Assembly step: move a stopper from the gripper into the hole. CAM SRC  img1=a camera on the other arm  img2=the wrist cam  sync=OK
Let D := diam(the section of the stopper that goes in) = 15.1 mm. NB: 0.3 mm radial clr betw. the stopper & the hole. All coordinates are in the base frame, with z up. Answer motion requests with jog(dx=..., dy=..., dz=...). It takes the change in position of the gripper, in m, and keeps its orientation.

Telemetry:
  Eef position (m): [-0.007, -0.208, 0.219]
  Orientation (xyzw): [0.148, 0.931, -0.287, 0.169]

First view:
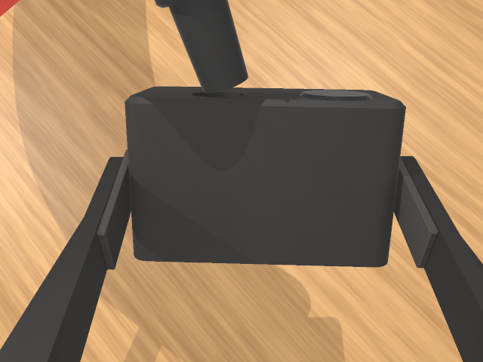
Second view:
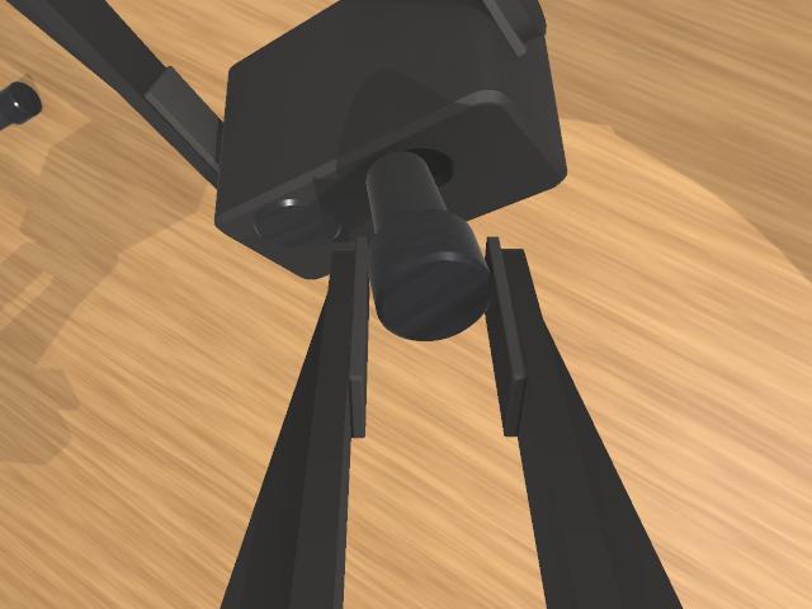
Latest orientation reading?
[0.148, 0.931, -0.287, 0.169]
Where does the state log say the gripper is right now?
[-0.007, -0.208, 0.219]
